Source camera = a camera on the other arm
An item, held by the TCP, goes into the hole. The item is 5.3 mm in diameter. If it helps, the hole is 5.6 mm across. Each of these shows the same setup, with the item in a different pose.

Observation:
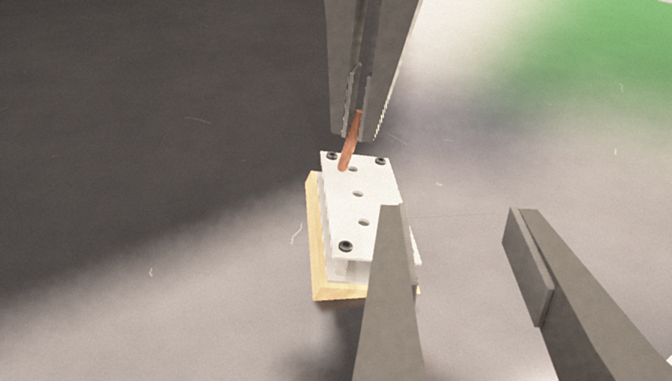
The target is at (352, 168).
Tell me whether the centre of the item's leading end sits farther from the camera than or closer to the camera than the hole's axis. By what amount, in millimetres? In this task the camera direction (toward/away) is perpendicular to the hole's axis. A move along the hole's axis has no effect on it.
Closer, 5.0 mm
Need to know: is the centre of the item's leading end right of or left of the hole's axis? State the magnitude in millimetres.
Left, 5.5 mm
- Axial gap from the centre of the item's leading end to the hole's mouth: 0.2 mm

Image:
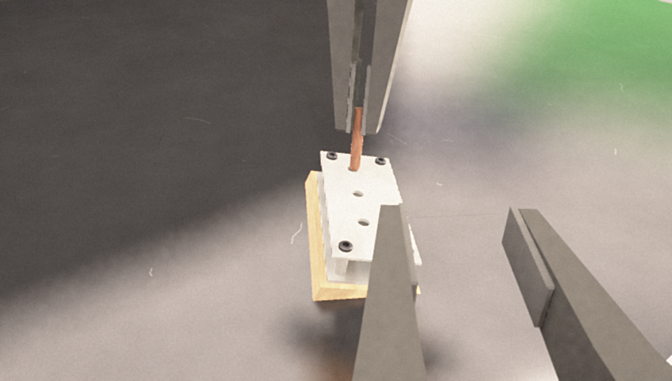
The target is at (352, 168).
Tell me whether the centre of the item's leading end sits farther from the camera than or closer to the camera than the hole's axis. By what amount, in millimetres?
Closer, 1.4 mm
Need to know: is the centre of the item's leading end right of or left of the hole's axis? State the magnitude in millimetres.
Right, 1.0 mm
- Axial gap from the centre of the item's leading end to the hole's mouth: 0.3 mm

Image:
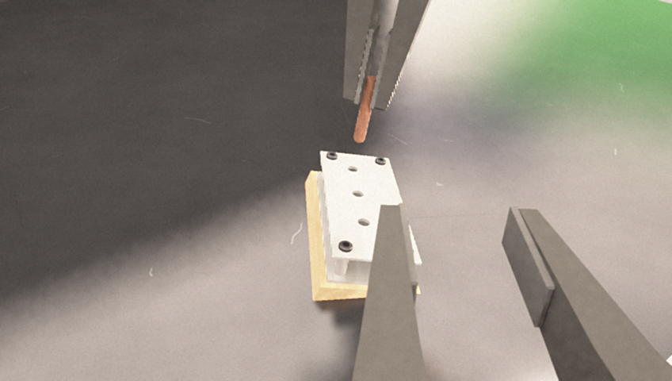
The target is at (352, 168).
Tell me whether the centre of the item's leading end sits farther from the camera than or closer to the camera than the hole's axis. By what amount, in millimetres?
Closer, 8.8 mm
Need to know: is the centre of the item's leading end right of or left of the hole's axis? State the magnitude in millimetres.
Left, 0.2 mm
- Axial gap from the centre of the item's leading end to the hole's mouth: 20.4 mm
